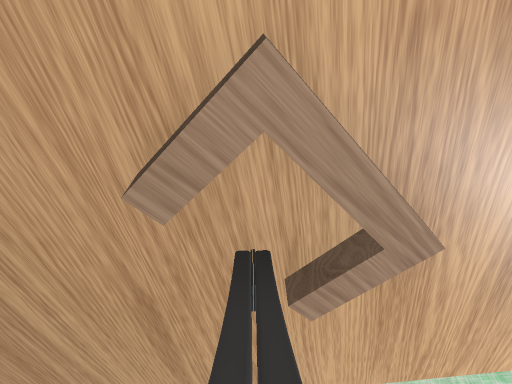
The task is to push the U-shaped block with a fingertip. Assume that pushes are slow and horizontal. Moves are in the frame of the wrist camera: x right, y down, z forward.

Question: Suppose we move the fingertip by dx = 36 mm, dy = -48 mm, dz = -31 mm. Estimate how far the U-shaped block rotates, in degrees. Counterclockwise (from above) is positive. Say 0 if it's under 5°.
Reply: 0
